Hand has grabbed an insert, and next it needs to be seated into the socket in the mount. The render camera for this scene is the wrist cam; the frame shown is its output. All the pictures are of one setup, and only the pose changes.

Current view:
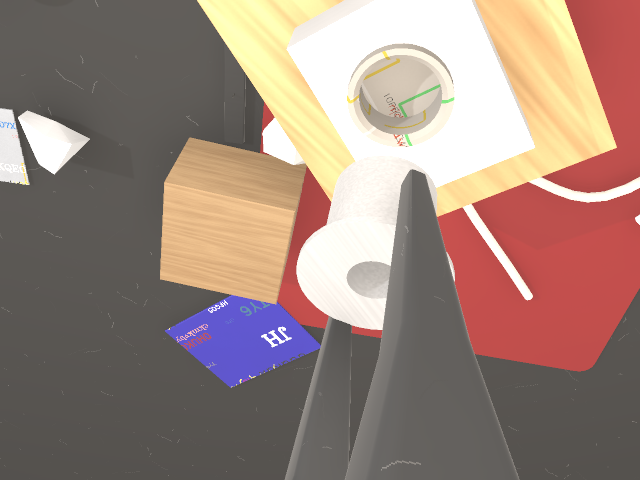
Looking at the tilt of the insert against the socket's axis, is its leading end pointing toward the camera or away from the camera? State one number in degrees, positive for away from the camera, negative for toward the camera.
-7
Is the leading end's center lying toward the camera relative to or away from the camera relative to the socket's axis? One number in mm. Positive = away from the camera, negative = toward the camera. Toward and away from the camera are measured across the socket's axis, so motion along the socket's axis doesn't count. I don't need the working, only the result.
-1
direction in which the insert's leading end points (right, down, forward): [0.16, -0.69, 0.70]

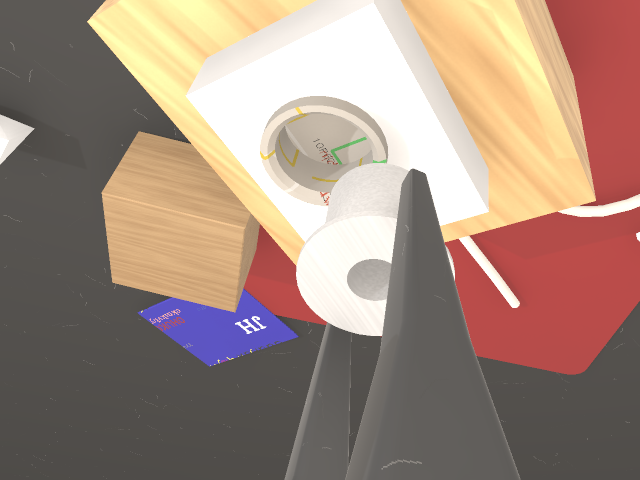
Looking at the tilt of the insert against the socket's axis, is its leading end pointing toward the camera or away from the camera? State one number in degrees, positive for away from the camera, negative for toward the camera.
9
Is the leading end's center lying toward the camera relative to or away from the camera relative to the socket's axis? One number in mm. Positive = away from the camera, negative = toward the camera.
0
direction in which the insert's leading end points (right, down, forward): [0.11, -0.61, 0.79]

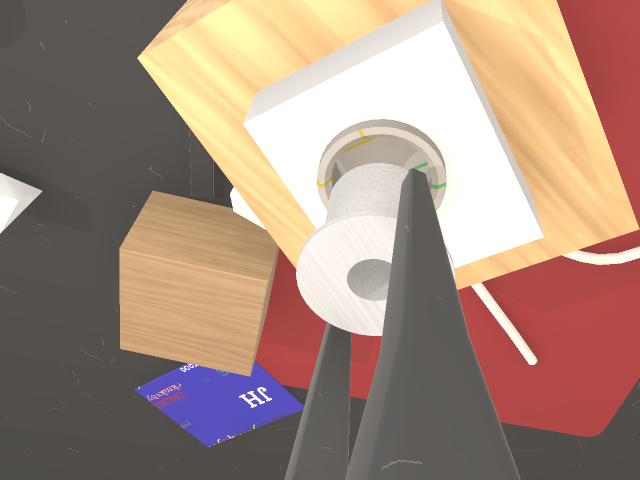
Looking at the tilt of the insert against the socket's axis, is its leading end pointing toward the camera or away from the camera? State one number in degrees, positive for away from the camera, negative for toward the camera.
0
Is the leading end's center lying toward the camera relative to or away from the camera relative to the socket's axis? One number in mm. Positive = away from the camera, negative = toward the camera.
0
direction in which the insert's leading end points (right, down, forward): [0.11, -0.61, 0.79]

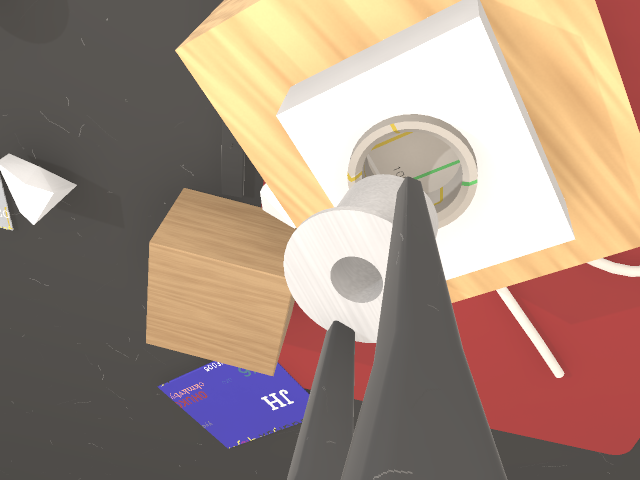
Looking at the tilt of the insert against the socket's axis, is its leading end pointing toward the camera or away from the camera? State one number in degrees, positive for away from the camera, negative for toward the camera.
5
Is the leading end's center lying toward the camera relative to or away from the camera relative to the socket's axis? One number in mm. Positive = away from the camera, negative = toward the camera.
6
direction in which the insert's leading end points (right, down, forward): [0.33, -0.49, 0.81]

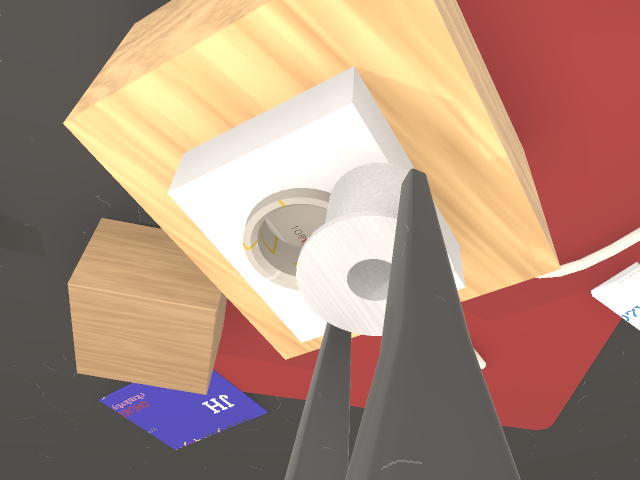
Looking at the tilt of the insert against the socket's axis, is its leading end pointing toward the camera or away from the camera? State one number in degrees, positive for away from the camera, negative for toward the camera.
3
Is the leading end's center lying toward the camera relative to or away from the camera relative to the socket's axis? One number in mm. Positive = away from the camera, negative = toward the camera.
-20
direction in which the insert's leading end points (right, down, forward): [0.11, -0.61, 0.79]

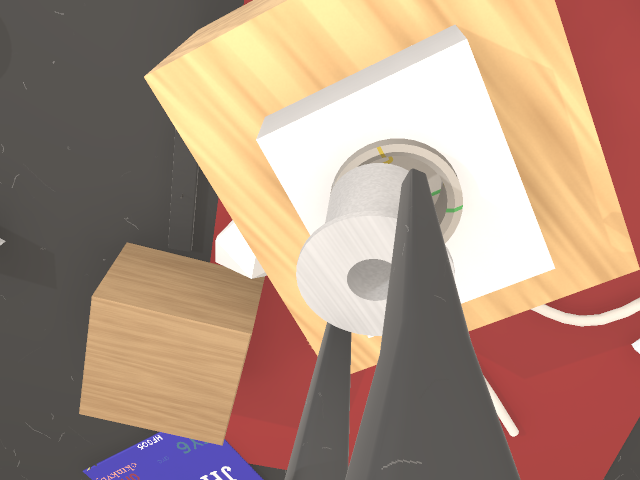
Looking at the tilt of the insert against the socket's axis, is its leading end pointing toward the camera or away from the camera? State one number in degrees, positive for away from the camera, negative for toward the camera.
-9
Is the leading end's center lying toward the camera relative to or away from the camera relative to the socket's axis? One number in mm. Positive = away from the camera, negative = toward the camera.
-3
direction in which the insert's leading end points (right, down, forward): [0.11, -0.61, 0.79]
